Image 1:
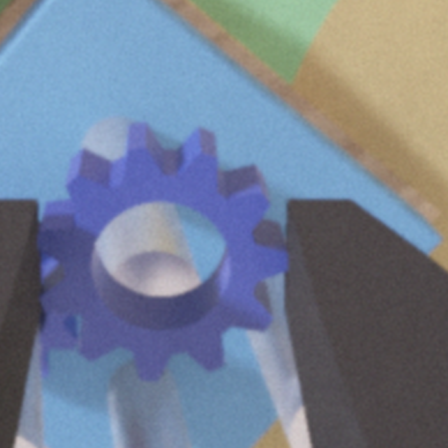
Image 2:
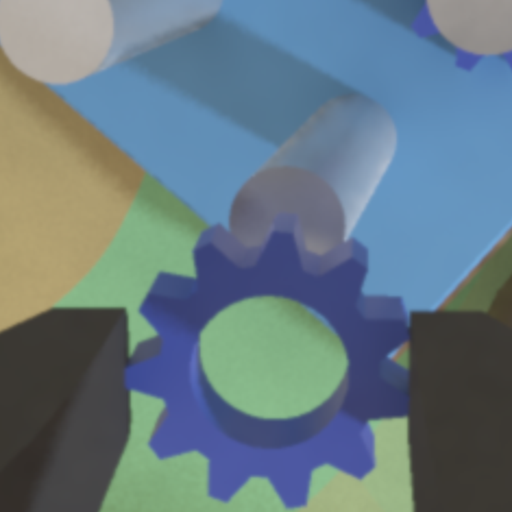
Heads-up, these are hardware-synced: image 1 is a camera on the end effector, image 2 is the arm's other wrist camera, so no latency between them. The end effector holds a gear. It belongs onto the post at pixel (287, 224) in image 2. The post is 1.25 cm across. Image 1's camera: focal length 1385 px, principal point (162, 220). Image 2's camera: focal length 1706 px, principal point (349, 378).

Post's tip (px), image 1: (153, 297)
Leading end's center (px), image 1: (160, 235)
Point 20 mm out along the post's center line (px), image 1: (170, 365)
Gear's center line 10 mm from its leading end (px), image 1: (160, 267)
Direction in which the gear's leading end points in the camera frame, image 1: [0.00, -0.34, 0.94]
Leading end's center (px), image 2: (274, 347)
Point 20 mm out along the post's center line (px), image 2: (256, 265)
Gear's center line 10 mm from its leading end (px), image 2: (269, 373)
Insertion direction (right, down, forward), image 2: [0.11, -0.28, 0.95]
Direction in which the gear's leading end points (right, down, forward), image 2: [0.01, -0.27, 0.96]
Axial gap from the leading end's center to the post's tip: 8.1 mm
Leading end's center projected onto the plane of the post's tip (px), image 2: (286, 327)
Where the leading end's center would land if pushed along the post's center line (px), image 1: (154, 213)
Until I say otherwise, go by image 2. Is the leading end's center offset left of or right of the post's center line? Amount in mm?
Left, 0.2 mm
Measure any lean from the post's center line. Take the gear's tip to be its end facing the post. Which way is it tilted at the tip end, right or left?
left
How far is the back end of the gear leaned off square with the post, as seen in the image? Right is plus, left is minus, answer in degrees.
6°
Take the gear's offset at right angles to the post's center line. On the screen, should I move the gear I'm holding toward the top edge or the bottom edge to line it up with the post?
top
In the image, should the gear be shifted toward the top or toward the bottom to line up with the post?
Toward the top
